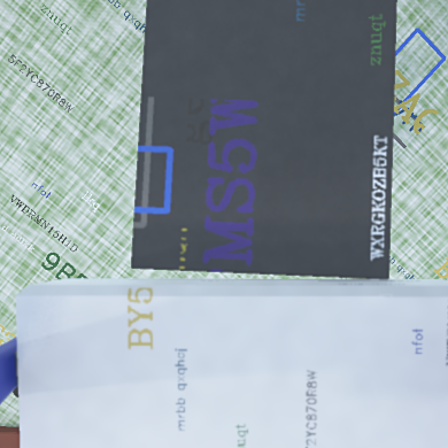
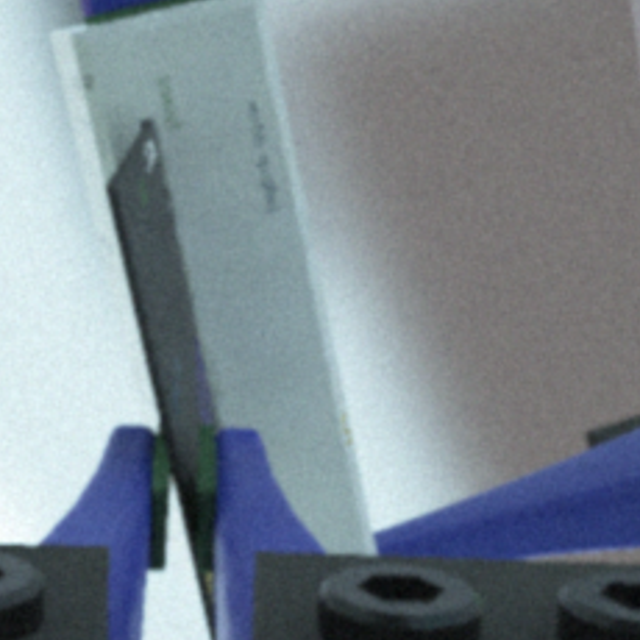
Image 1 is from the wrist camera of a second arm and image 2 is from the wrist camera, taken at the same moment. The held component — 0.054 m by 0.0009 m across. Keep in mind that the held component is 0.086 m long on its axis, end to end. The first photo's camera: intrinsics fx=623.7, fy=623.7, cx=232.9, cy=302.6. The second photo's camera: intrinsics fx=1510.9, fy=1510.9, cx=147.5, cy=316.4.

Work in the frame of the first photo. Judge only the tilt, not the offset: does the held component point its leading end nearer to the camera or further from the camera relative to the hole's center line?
Nearer
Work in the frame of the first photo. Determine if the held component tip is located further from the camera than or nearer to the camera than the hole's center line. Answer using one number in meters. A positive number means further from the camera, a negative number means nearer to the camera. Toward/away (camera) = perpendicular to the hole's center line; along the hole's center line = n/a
0.0001
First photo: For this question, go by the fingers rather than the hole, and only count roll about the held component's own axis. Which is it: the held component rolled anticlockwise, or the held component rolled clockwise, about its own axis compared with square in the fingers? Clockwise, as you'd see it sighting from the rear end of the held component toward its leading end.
Anticlockwise
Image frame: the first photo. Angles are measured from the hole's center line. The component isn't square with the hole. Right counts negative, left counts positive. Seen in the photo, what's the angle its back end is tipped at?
-2°
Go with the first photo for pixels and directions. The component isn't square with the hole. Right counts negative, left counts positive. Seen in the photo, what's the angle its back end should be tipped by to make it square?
2°
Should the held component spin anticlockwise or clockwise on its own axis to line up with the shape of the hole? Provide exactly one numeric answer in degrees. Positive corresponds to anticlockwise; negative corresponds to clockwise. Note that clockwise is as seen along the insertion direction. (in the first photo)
0
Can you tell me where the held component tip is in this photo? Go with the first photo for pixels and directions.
(259, 274)
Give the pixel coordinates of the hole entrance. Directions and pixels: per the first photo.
(260, 280)
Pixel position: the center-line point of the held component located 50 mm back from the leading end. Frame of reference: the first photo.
(269, 43)
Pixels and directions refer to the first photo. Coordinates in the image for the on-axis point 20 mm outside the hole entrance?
(260, 183)
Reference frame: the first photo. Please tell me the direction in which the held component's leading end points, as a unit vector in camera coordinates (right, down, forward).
[-0.05, 1.00, -0.08]
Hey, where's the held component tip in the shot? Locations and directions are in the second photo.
(190, 319)
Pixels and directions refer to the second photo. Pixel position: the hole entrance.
(189, 315)
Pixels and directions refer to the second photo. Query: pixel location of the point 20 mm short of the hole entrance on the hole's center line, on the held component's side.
(215, 345)
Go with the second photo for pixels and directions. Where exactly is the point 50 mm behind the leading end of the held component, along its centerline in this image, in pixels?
(188, 406)
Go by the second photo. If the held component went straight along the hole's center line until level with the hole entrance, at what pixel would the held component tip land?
(188, 317)
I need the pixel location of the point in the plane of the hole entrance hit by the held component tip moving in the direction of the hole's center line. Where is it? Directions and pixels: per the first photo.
(259, 280)
